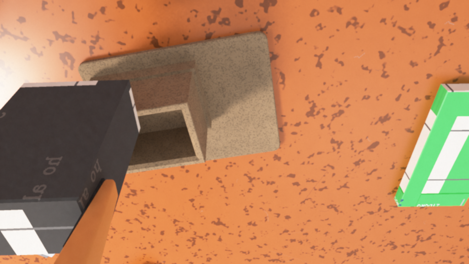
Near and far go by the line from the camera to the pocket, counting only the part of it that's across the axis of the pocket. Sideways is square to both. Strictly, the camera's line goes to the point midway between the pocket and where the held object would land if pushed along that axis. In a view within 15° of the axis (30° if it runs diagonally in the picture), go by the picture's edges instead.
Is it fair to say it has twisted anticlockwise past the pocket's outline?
No
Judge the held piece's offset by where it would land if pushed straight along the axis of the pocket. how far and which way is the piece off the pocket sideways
33.1 mm left
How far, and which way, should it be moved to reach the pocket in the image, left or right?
33.1 mm right
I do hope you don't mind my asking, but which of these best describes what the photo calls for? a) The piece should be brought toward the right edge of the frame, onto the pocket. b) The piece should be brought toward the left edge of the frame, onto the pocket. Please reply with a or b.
a
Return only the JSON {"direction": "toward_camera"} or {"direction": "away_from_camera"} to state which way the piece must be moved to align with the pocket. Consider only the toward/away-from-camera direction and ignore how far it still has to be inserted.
{"direction": "away_from_camera"}
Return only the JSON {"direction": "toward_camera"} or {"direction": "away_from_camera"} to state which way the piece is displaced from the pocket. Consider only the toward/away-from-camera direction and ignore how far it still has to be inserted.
{"direction": "toward_camera"}
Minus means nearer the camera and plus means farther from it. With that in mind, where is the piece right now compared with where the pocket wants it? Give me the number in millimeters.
-17.1 mm
